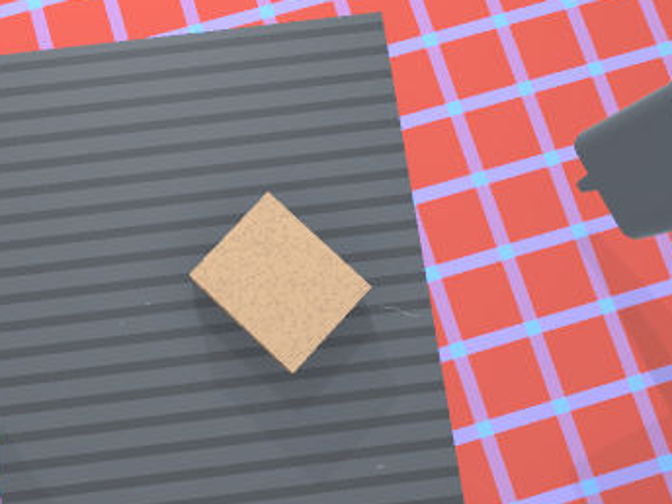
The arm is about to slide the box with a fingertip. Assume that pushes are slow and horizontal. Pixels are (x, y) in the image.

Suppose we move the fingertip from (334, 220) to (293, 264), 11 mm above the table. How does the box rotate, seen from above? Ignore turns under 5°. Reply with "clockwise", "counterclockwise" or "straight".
straight
